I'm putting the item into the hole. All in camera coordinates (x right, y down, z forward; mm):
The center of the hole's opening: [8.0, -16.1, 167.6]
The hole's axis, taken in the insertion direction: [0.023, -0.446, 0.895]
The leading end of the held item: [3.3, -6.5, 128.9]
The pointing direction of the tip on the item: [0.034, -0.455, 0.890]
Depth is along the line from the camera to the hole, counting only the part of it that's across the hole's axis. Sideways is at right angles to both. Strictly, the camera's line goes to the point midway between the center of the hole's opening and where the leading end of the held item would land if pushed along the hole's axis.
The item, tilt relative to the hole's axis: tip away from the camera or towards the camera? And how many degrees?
Towards, 0.6°

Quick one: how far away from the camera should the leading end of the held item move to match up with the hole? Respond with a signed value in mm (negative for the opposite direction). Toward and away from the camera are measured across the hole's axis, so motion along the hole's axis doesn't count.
8.8

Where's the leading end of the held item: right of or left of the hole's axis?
Left

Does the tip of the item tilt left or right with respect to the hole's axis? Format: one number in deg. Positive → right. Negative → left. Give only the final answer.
0.6
